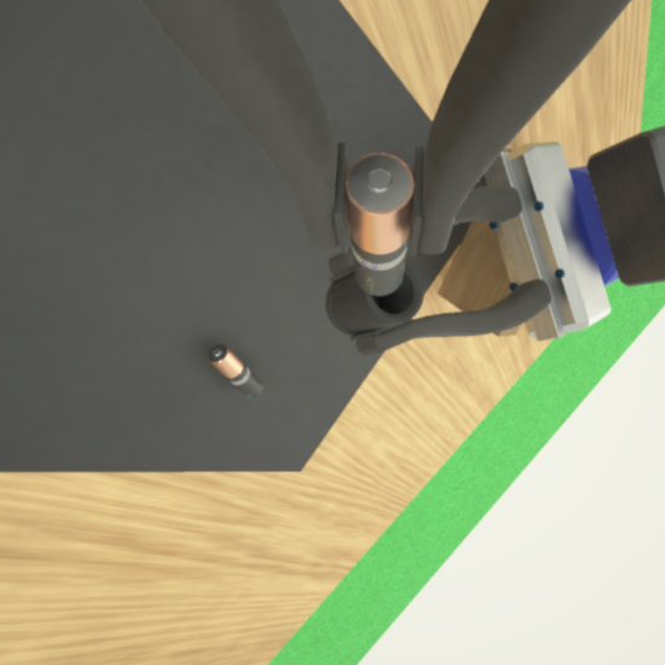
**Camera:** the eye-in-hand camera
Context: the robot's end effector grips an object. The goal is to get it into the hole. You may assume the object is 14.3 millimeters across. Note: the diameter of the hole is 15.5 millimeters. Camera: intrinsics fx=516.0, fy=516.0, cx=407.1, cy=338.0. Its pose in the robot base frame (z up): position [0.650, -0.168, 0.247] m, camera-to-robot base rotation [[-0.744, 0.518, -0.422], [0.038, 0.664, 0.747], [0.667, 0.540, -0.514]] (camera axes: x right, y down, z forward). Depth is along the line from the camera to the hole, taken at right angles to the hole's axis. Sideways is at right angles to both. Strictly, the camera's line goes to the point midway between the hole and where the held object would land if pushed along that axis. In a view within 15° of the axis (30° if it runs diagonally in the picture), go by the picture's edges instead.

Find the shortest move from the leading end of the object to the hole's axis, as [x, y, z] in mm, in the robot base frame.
[-6.7, 5.6, 5.3]
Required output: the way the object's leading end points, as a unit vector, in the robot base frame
[-0.24, 0.88, -0.40]
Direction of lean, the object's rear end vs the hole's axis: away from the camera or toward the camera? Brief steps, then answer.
Leading end at [379, 273]
50 mm back along its center line: [379, 183]
If it were straight, that would be at [476, 228]
The difference has a component of 59.4 px toward the camera
At about 4.01 px/mm, that's 59.4 / 4.01 = 14.8 mm
Its rear end leans asin(14.8 / 50) = 17° that way, so its leading end points away from the camera
Answer: Toward
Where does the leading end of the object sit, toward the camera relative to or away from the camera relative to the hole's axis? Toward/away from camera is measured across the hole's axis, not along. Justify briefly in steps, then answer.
Leading end at [379, 273], hole at [395, 290]
Gap along the axis ≈ 9.6 mm
Pushed straight in, it lands at [366, 279]
Its miss has a component of 21.9 px toward the camera
Scale that way ≈ 2.81 px/mm
Offset = 21.9 / 2.81 = 7.8 mm
Answer: Toward
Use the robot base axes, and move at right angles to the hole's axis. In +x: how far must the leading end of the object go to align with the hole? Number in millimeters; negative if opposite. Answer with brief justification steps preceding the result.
Move down in the image ≈ 6.6 mm, along [0.14, 0.71, 0.69]
Move away from the camera ≈ 7.8 mm, along [-0.99, 0.11, 0.10]
x: 6.6 × 0.14 + 7.8 × -0.99 = -6.8 mm
Answer: -6.8
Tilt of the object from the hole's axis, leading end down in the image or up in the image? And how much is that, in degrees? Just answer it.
18° down
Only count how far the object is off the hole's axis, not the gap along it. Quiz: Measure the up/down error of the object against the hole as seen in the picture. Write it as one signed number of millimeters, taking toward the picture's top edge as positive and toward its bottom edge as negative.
+6.6 mm
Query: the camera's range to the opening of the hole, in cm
16.7 cm
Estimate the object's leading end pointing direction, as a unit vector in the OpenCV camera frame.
[-0.05, 0.25, 0.97]
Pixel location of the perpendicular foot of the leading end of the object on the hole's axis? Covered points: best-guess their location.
[408, 285]
